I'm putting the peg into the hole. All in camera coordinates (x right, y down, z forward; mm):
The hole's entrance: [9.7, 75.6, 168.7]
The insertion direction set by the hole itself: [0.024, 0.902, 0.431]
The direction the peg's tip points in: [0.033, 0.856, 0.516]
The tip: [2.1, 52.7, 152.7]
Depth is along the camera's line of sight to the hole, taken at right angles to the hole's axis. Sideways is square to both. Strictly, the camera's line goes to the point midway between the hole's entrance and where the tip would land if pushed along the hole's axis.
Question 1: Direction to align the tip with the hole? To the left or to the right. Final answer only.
Right
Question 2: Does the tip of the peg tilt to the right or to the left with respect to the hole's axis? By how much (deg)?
0°
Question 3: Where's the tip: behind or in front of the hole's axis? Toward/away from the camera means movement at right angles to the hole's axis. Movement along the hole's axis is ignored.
In front
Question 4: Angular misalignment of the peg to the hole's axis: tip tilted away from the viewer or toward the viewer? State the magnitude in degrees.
6° away
